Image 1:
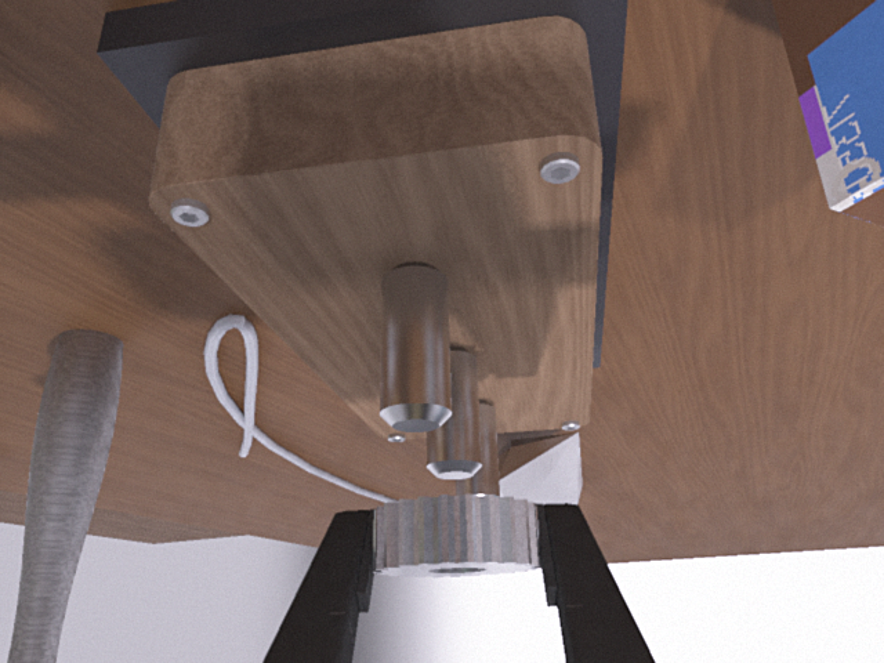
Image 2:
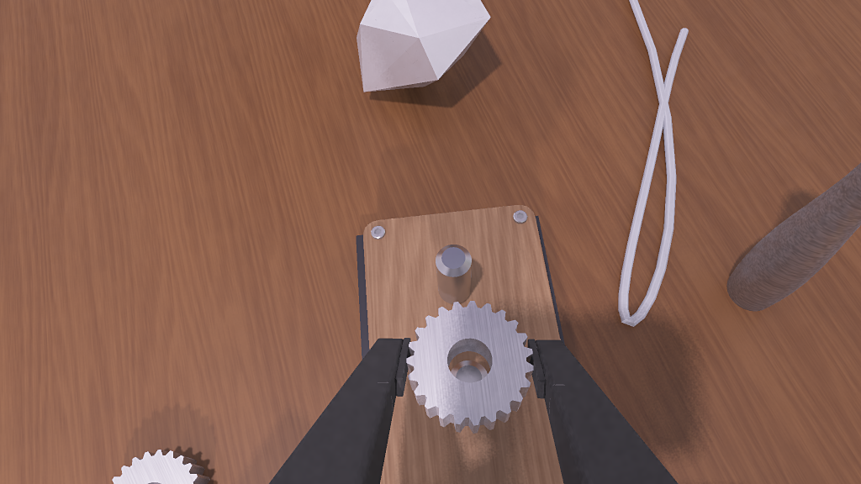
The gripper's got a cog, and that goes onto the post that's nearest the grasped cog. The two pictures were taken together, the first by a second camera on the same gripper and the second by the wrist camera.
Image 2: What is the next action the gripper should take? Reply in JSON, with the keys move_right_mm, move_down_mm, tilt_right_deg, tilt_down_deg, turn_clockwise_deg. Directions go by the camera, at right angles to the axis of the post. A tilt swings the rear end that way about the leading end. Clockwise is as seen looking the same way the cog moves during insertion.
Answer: {"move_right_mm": 0.0, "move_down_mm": 0.0, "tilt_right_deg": 0, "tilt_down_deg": 0, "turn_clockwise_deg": 0}
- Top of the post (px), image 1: (454, 475)
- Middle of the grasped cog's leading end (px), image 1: (455, 509)
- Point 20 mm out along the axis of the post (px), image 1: (457, 582)
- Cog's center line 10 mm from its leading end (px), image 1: (456, 563)
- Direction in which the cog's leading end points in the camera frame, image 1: [-0.03, -0.92, 0.39]
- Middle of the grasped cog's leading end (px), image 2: (469, 371)
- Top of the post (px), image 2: (468, 378)
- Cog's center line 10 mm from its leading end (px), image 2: (469, 361)
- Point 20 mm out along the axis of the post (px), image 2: (469, 357)
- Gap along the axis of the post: 6.5 mm
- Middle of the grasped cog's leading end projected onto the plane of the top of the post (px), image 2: (468, 378)
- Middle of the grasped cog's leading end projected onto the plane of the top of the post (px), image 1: (454, 475)
